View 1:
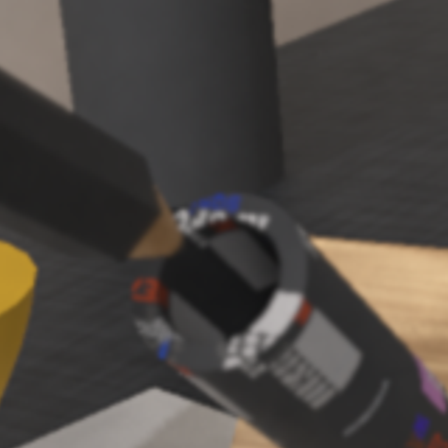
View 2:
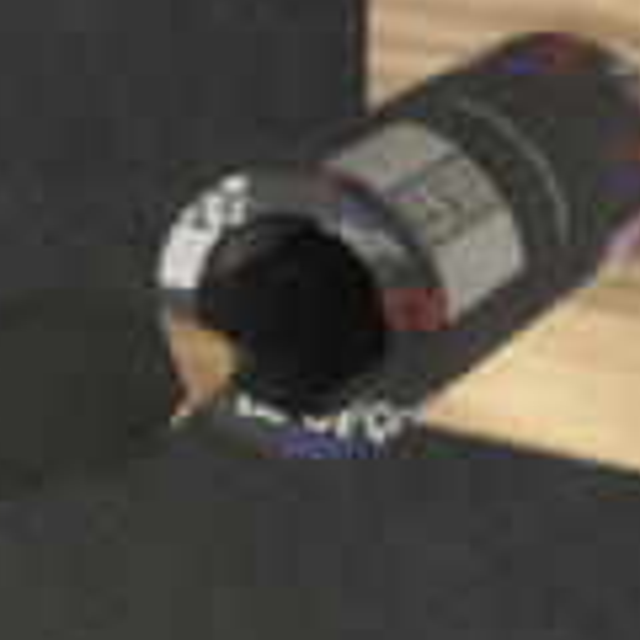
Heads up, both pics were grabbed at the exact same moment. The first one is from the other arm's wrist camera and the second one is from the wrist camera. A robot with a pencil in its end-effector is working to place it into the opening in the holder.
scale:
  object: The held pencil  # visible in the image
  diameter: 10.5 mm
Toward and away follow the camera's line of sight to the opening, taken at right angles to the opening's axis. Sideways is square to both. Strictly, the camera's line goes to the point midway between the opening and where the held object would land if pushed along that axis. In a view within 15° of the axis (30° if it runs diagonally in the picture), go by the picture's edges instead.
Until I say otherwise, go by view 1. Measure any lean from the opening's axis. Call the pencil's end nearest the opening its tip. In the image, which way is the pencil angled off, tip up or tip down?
Tip up
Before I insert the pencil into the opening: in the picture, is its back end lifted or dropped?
Dropped
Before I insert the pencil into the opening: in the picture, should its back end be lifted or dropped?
Lifted
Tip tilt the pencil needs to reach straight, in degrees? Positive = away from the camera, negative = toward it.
-8.6°
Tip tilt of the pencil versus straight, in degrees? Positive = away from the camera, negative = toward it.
+8.6°
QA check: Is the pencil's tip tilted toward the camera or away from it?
The tip is tilted 8.6° away from the camera.
